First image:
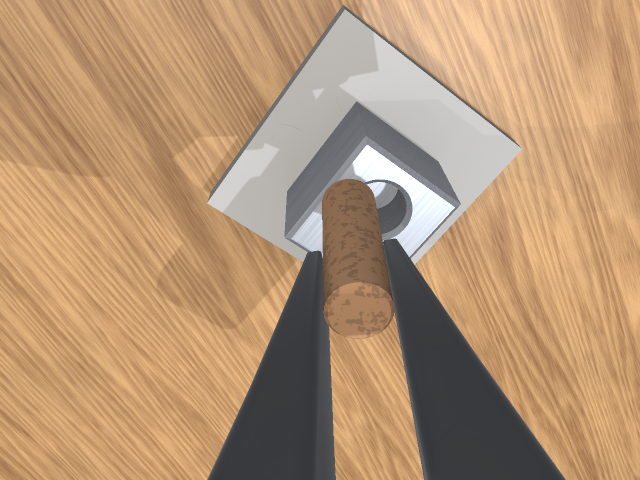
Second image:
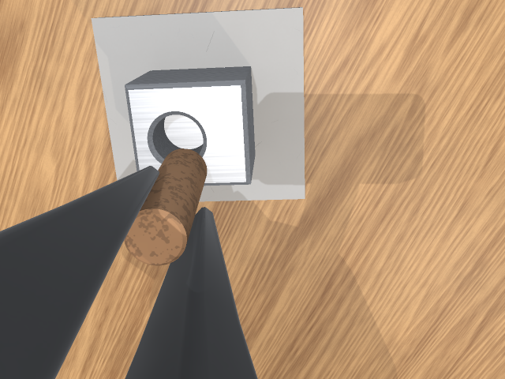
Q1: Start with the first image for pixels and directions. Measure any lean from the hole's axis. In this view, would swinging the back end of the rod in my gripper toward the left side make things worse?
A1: Yes

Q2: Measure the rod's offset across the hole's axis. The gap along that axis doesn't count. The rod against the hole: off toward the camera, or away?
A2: toward the camera

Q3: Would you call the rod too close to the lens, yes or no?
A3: Yes

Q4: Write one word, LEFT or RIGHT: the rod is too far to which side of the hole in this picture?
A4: LEFT

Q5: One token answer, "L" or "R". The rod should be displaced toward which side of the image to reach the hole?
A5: R

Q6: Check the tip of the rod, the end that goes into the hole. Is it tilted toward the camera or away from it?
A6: Toward the camera

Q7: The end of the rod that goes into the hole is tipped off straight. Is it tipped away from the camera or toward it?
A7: toward
